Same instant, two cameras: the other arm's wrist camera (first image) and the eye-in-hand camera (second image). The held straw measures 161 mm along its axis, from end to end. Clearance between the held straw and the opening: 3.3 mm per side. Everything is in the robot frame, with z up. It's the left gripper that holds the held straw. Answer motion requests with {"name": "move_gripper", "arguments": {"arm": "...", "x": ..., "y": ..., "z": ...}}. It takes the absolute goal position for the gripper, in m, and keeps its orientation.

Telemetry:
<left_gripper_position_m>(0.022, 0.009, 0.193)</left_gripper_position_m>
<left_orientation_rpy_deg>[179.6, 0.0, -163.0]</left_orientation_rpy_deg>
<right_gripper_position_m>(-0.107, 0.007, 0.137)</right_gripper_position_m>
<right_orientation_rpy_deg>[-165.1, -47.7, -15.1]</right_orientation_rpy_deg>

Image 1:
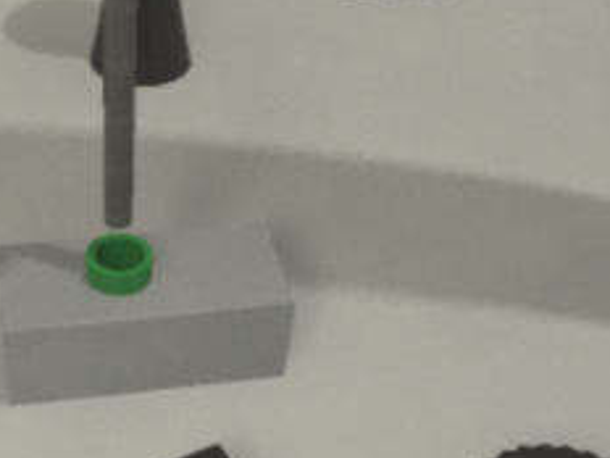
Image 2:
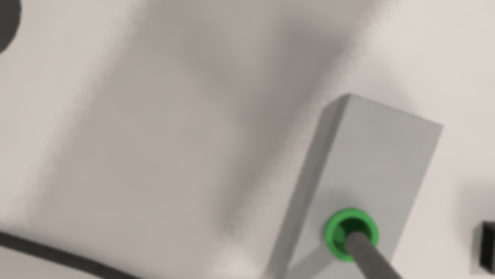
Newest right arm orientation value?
[-165.1, -47.7, -15.1]
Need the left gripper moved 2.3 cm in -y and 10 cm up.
{"name": "move_gripper", "arguments": {"arm": "left", "x": 0.022, "y": -0.014, "z": 0.293}}
